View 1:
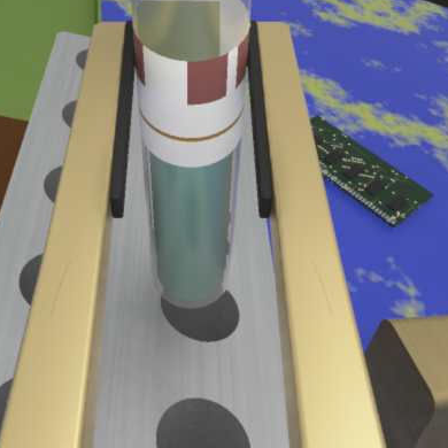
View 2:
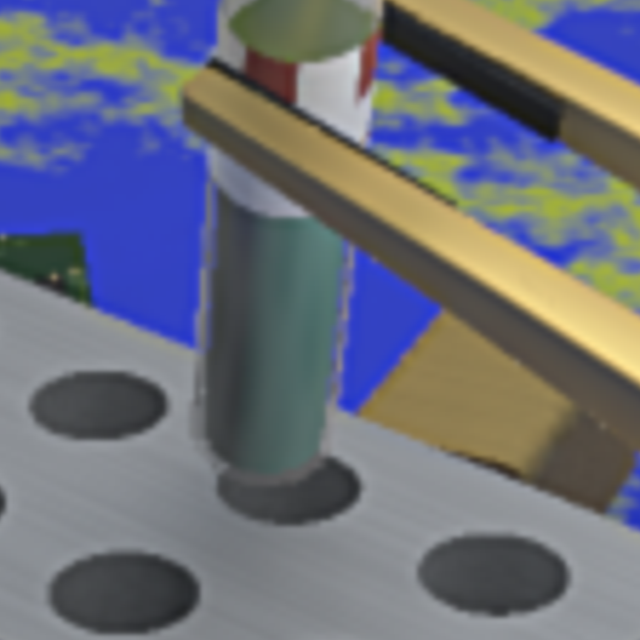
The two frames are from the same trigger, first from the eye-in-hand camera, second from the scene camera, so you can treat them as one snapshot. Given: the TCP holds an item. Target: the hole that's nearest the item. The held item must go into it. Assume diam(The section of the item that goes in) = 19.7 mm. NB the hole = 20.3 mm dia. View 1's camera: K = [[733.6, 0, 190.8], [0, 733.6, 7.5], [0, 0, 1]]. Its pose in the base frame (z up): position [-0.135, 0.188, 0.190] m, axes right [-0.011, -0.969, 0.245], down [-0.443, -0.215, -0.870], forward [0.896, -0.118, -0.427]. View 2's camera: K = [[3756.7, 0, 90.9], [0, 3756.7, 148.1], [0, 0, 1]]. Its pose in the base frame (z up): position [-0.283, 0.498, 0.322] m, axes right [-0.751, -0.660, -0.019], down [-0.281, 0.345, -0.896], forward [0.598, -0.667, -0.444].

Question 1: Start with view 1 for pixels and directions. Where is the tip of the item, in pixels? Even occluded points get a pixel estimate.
(191, 271)
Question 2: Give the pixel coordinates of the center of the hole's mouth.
(200, 306)
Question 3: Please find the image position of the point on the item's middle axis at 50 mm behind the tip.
(191, 142)
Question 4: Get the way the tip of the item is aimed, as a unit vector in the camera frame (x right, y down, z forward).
[0.00, 0.75, 0.66]
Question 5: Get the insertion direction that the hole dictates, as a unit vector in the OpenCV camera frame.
[-0.25, 0.87, 0.43]
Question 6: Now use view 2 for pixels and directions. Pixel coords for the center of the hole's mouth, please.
(288, 486)
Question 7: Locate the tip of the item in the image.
(262, 433)
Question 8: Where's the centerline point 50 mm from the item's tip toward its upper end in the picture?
(284, 188)
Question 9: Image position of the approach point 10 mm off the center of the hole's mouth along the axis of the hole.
(288, 424)
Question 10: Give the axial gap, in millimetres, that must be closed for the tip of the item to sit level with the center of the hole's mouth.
10.4 mm
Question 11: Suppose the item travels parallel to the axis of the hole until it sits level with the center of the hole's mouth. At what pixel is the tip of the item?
(262, 498)
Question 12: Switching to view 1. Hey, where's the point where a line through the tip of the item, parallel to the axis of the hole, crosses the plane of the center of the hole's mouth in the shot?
(180, 301)
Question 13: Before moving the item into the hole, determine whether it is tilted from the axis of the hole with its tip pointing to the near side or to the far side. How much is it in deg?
Far side, 18.8 deg
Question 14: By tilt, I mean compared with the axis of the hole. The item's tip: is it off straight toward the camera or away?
Away, by 18.8°.
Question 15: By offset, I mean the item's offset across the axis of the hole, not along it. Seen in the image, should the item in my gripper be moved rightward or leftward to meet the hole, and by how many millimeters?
Rightward, 4.9 mm
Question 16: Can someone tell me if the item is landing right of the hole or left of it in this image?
It's landing left of it.
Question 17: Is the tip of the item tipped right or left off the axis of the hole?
Right
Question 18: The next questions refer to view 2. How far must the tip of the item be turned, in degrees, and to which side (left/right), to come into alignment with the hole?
3.2 degrees, right
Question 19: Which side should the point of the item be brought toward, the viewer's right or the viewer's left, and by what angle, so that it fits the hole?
The viewer's right, 3.2°
